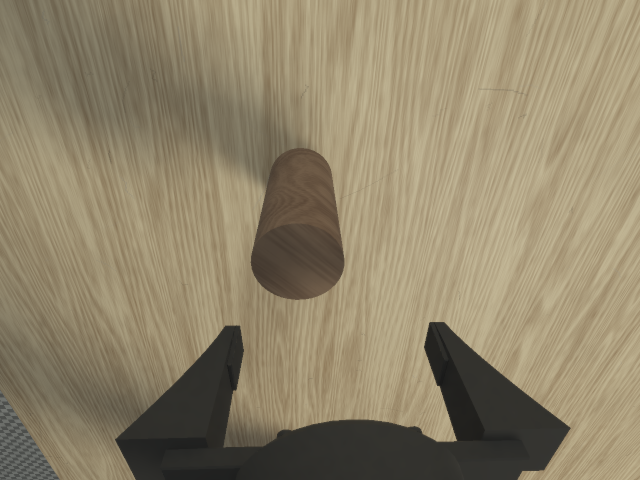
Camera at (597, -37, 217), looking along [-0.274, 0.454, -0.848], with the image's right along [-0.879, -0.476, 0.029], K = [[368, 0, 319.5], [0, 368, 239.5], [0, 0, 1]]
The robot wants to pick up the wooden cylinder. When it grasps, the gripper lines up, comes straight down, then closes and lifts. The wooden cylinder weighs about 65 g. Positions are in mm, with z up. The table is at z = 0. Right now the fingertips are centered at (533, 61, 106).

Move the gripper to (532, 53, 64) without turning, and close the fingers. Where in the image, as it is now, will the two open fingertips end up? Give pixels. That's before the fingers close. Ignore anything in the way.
(261, 265) and (413, 263)

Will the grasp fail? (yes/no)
yes

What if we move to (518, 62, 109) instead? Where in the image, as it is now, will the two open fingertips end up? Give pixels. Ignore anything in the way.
(272, 353) and (453, 349)

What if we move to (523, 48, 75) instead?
(280, 278) and (440, 276)

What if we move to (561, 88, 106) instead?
(157, 354) and (337, 351)

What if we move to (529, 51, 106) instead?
(260, 323) and (448, 320)
